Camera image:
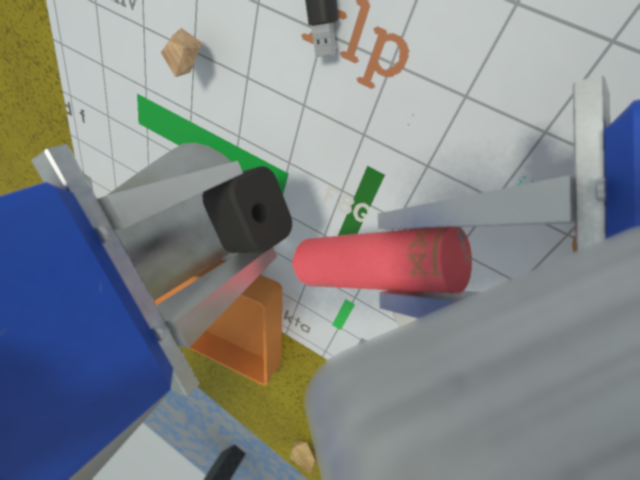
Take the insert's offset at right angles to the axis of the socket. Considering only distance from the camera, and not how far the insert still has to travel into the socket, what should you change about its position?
Move it closer to the camera
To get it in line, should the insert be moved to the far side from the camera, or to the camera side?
To the camera side, 19.4 mm.
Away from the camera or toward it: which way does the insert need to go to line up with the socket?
toward
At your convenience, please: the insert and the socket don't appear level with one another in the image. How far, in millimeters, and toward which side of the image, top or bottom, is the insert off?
Toward the bottom, 22.0 mm
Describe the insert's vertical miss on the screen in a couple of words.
Too far down
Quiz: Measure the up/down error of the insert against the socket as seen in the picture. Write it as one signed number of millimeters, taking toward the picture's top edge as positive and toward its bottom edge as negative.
-22.0 mm
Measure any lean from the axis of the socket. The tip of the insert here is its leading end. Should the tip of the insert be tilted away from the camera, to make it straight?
No
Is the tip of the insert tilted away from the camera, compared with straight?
Yes
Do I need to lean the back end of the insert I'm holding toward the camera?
No.
